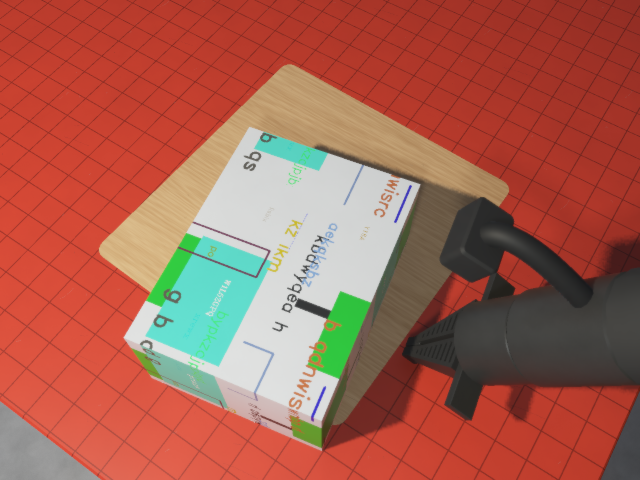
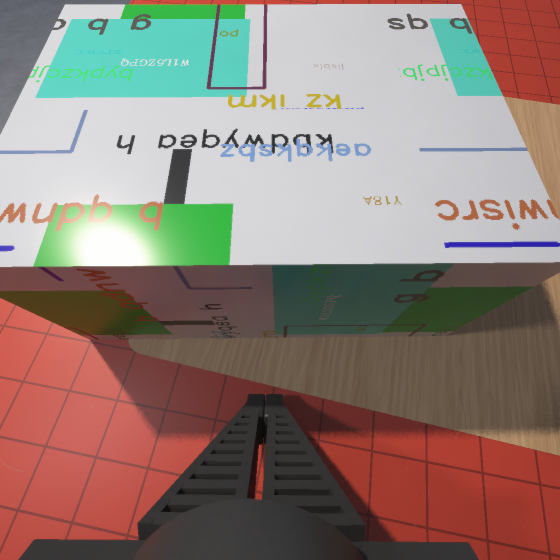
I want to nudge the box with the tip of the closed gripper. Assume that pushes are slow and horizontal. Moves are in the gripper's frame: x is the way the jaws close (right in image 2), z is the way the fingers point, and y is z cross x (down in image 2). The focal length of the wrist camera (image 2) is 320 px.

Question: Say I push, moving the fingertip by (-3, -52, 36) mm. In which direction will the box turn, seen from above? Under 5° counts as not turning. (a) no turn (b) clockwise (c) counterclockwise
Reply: a

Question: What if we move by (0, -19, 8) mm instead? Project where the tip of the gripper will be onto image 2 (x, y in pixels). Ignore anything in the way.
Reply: (266, 361)

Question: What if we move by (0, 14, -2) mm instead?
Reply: (265, 435)

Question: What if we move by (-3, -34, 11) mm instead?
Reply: (260, 328)
